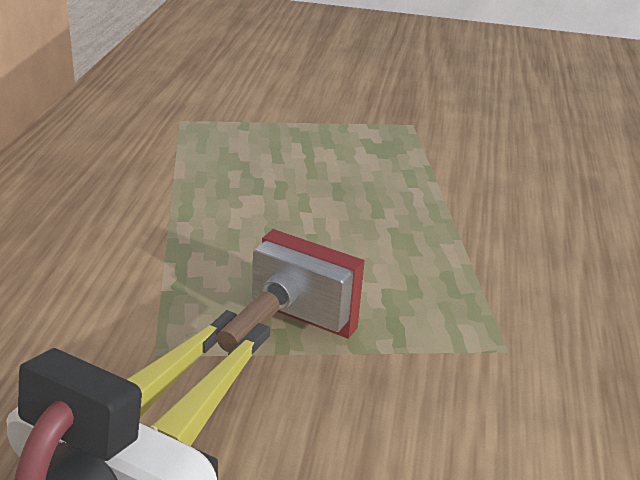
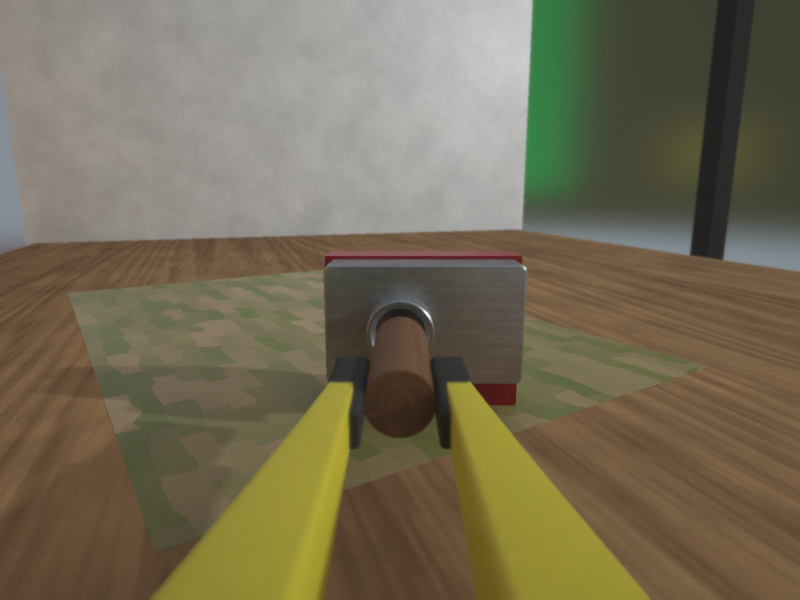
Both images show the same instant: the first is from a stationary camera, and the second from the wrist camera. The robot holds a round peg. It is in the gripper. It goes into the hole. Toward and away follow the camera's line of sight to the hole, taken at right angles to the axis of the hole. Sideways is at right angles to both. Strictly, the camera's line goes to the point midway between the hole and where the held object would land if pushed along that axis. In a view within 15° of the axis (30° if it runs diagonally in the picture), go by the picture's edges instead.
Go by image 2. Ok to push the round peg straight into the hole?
Yes. It's lined up and straight, so slide it straight in.
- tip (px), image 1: (269, 302)
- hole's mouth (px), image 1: (275, 295)
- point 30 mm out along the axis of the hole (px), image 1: (252, 318)
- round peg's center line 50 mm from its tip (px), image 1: (228, 341)
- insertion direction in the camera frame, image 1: [0.47, -0.45, 0.76]
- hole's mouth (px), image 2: (400, 334)
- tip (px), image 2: (400, 341)
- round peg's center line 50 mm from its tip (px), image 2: (399, 402)
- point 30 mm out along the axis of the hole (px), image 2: (400, 362)
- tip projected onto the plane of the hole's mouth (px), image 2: (400, 334)
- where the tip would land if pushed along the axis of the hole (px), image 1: (275, 295)
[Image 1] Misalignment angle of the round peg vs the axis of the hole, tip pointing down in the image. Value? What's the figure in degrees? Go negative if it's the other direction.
0
